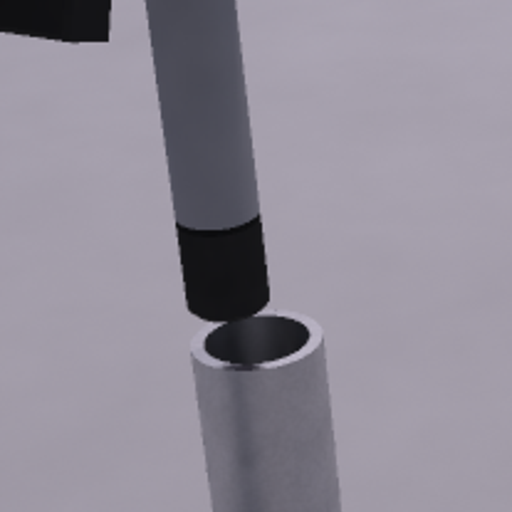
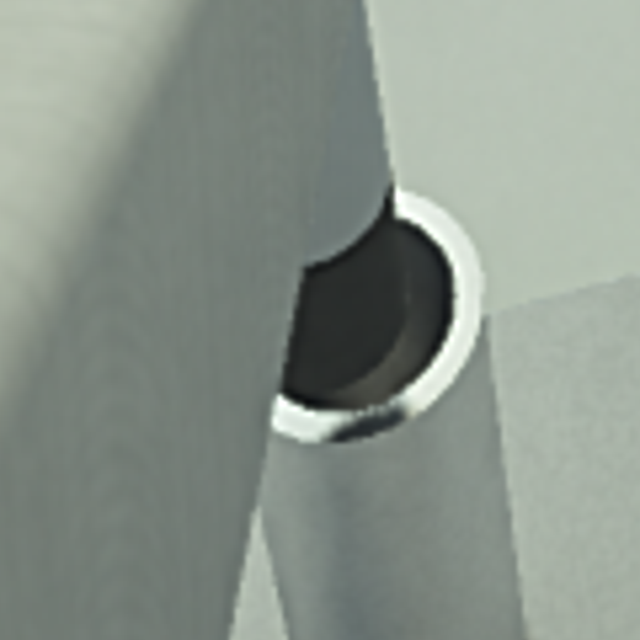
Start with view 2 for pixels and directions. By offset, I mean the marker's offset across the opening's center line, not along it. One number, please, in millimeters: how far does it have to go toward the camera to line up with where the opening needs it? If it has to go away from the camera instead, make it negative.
-5.2 mm
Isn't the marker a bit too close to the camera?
Yes
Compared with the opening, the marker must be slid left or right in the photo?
Right
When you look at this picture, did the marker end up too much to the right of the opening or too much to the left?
left
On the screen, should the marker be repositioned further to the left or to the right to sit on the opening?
It should be repositioned further to the right.
